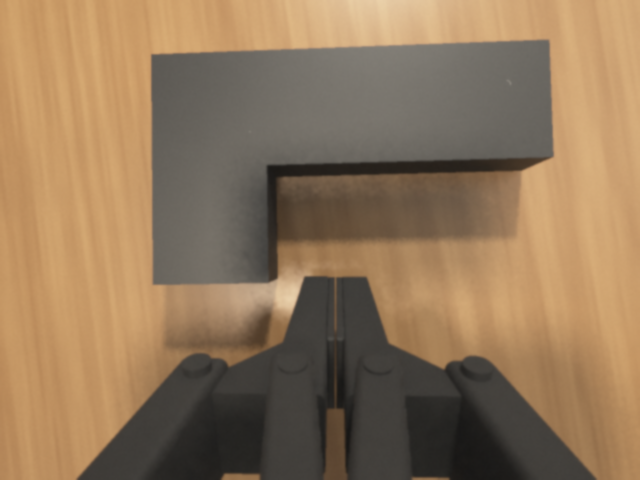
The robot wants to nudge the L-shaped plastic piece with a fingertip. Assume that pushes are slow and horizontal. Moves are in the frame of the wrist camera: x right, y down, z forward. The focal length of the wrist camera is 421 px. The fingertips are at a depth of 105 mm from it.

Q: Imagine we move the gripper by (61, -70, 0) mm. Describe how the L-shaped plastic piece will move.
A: It slides, and turns counterclockwise by about 25° (seen from above).

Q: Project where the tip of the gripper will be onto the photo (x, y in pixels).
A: (581, 25)

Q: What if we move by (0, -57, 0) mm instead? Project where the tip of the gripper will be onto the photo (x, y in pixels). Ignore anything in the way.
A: (334, 75)
